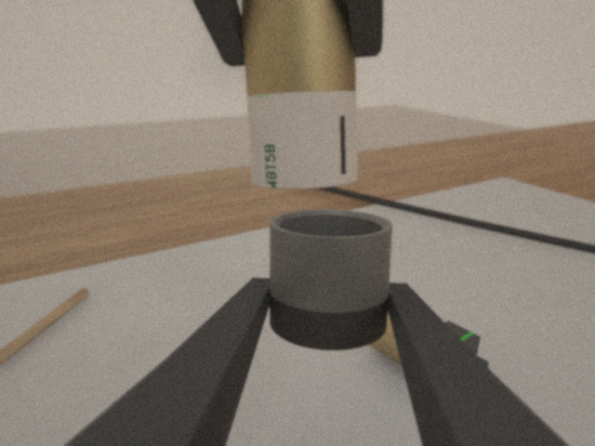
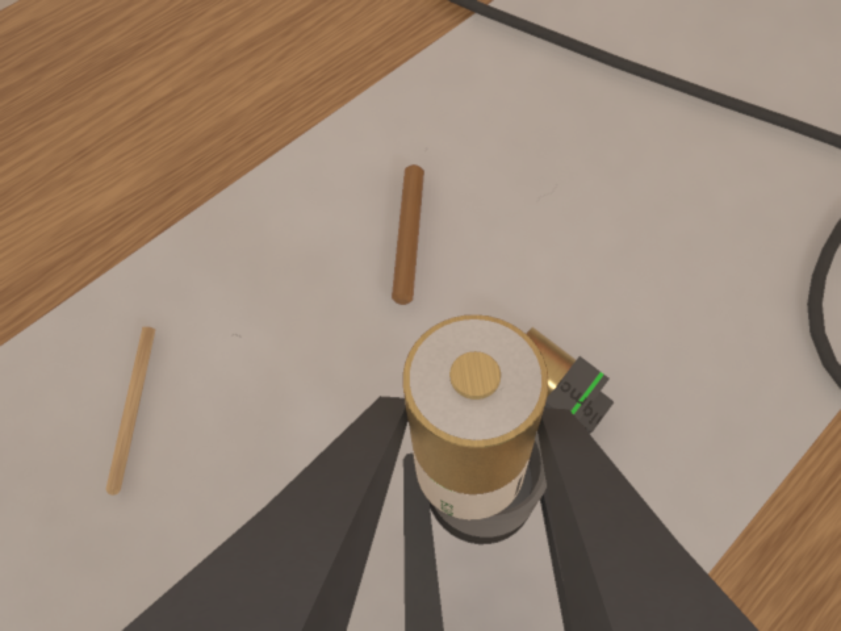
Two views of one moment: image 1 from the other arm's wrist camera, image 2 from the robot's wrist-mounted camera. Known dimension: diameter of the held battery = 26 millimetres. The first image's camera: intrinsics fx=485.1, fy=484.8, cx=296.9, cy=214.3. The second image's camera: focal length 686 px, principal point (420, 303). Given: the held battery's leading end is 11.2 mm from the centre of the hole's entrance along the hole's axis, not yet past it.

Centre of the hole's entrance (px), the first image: (330, 221)
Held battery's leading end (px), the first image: (304, 181)
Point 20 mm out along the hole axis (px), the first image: (332, 144)
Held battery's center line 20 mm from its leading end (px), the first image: (301, 98)
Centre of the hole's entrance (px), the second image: (489, 458)
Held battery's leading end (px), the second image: (469, 464)
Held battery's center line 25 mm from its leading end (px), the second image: (472, 427)
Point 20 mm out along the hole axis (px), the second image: (498, 430)
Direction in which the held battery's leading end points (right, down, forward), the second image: [0.04, 0.51, 0.86]
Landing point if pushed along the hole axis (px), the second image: (466, 478)
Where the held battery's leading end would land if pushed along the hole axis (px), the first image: (304, 225)
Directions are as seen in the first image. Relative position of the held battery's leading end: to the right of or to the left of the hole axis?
Left
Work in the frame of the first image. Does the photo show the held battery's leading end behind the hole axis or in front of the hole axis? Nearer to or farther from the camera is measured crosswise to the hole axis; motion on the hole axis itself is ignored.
In front
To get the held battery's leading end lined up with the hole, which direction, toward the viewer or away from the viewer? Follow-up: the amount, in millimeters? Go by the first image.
4.5 mm away
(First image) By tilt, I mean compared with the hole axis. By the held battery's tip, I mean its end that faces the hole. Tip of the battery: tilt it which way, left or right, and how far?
3° to the left
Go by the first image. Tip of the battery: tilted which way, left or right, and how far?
3° to the right
